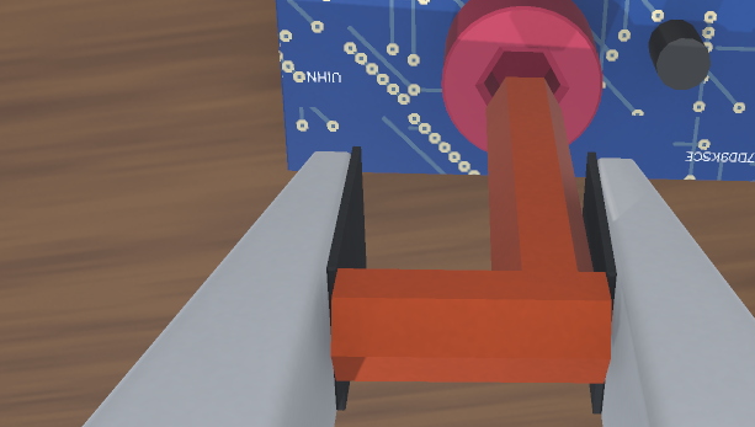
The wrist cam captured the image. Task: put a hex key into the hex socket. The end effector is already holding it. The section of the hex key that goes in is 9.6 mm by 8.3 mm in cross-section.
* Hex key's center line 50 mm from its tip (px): (547, 315)

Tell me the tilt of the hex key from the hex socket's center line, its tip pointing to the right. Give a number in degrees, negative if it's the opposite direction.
-1

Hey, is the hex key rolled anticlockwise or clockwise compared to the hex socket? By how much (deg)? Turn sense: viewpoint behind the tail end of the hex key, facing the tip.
0°
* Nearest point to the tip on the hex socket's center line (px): (524, 106)
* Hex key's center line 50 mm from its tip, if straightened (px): (541, 315)

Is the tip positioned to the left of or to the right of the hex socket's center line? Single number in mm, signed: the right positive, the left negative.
0
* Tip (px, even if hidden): (523, 107)
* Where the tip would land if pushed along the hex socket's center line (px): (521, 86)
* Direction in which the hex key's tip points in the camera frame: [-0.04, -0.50, 0.87]
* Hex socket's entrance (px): (522, 86)
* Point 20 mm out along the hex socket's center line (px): (527, 146)
